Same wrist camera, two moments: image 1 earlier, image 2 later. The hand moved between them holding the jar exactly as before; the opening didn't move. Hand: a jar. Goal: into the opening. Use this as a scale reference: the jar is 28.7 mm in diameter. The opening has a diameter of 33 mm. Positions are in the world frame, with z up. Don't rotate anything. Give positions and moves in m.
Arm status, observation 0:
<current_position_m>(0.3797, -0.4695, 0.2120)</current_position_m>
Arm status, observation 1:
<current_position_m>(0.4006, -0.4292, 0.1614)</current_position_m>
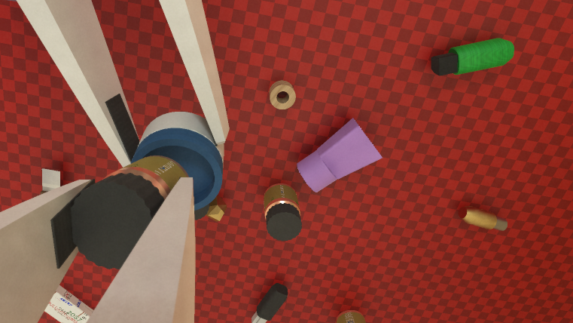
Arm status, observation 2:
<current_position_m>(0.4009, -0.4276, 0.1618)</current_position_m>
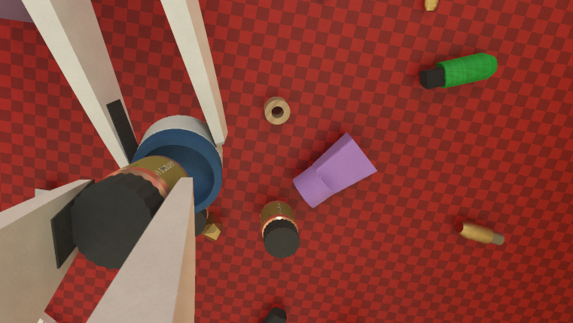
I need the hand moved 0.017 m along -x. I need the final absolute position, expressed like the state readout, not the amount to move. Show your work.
Now at (0.4009, -0.4276, 0.1618)
Move by (-0.0170, 0.0000, 0.0000)
x: 0.4009 - 0.0170 = 0.3839
y: -0.4276 + 0.0000 = -0.4276
z: 0.1618 + 0.0000 = 0.1618
So: (0.3839, -0.4276, 0.1618)
